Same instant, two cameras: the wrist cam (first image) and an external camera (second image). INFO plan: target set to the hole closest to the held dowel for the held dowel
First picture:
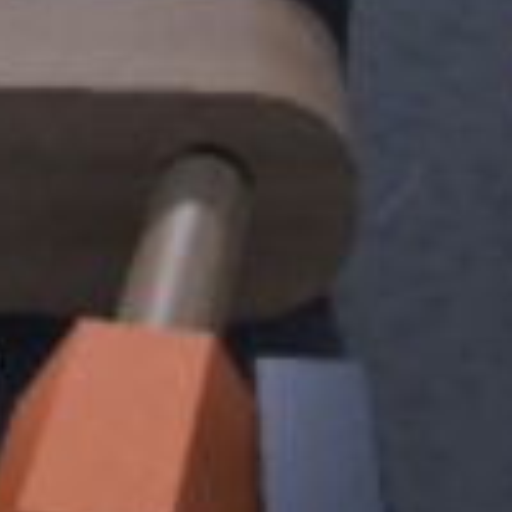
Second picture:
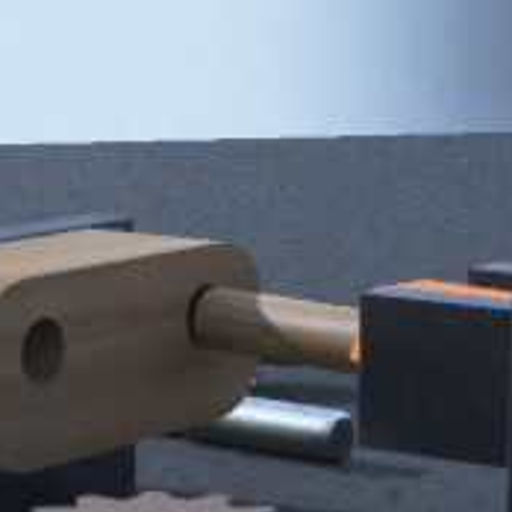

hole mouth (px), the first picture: [204, 185]
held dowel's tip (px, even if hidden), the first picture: [205, 188]
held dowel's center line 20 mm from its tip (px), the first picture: [176, 297]
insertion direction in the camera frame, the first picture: [0.07, -0.46, 0.88]
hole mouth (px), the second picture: [205, 316]
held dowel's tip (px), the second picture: [208, 317]
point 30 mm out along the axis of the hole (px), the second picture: [369, 336]
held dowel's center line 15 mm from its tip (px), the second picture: [280, 329]
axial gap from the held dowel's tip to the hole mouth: 0.6 mm
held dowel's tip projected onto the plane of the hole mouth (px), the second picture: [205, 316]
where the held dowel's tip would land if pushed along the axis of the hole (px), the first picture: [205, 185]
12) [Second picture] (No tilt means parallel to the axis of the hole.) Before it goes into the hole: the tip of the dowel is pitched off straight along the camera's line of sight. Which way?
Away from the lens
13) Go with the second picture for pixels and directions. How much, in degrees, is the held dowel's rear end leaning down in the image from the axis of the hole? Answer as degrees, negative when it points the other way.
2
